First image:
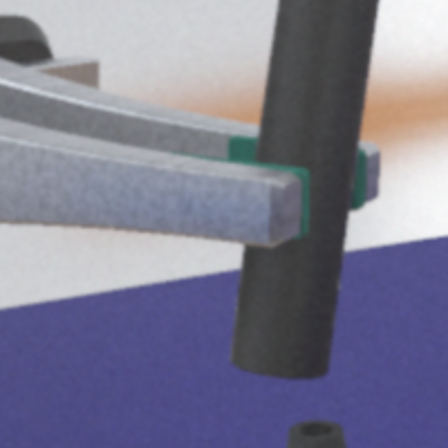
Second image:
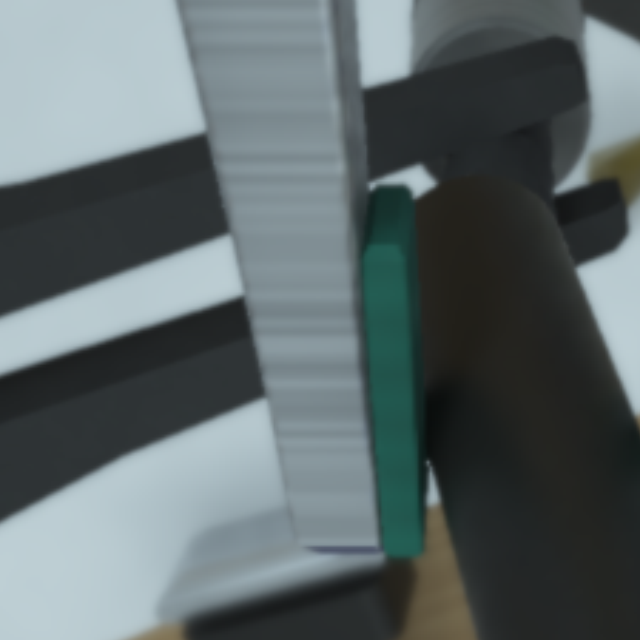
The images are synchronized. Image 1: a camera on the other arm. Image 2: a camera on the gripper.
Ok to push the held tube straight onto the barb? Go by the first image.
Not yet. Tilt the held tube's back end 9° left and 7° closer to the camera, pivoting on its leading end. Shift the held tube 3.7 mm right. Then push it straight on.
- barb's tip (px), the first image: (315, 429)
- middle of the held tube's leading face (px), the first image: (279, 367)
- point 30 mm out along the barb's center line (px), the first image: (305, 164)
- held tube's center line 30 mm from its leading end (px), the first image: (314, 96)
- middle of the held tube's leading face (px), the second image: (472, 261)
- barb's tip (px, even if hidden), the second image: (498, 262)
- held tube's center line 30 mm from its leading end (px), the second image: (577, 577)
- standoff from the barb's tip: 7.4 mm
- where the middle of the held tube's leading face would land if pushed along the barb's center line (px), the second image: (473, 210)
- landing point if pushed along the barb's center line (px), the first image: (282, 430)
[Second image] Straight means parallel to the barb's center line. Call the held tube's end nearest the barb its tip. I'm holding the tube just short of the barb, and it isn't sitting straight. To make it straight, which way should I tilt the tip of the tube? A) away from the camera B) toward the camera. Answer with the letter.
A
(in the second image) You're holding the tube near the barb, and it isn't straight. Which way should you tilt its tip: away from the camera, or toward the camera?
away
